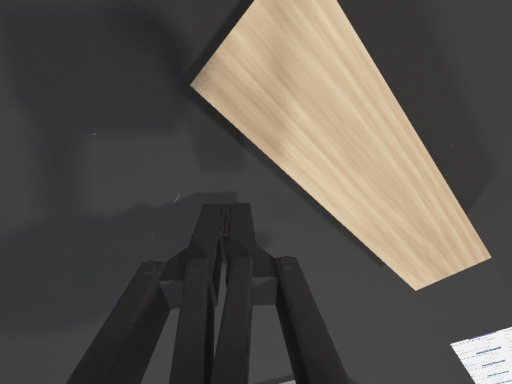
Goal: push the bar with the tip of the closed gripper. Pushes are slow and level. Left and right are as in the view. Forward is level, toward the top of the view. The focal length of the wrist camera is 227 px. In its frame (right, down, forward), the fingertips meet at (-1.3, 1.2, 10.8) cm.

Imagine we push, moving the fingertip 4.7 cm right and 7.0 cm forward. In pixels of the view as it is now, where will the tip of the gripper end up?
(366, 41)

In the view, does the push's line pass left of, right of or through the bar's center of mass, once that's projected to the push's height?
Left of it

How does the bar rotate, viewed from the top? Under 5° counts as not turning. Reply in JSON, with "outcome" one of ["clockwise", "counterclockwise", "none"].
{"outcome": "clockwise"}

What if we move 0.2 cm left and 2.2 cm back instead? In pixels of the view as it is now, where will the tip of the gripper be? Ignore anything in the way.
(227, 249)

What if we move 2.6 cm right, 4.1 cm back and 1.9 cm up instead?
(282, 301)
